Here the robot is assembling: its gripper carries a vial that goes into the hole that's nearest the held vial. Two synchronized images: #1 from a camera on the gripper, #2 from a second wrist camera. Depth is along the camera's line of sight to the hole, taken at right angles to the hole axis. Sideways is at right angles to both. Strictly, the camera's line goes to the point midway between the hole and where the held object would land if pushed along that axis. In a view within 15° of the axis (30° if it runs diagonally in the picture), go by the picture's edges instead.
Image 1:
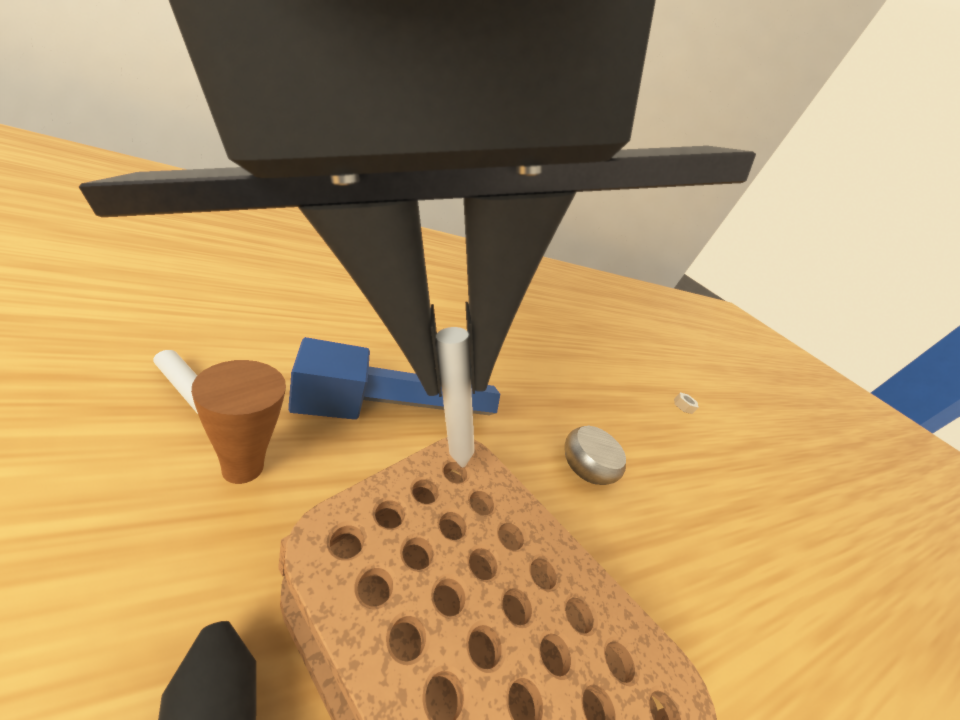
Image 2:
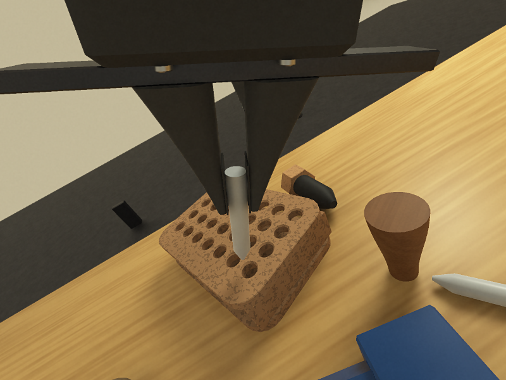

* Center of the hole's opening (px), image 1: [456, 470]
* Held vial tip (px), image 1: [463, 464]
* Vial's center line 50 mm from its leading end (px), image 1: [453, 350]
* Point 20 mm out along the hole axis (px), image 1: [473, 437]
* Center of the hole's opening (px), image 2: [248, 269]
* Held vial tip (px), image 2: [242, 258]
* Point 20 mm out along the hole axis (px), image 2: [232, 246]
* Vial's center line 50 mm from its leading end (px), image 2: [236, 181]
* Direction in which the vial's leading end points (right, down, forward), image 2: [0.03, 0.82, 0.57]
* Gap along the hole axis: 7.3 mm
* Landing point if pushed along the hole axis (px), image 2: [248, 266]
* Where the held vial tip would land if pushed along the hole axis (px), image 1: [456, 476]
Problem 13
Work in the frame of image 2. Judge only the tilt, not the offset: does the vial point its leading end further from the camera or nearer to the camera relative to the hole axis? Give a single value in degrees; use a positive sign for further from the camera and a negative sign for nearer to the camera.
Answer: +12
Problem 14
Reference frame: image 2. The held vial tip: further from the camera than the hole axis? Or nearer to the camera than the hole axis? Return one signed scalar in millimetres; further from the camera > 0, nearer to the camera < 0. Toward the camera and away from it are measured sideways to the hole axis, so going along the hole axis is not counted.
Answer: +2.3
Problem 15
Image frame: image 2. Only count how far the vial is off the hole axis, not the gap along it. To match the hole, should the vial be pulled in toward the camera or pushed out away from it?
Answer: Pulled in
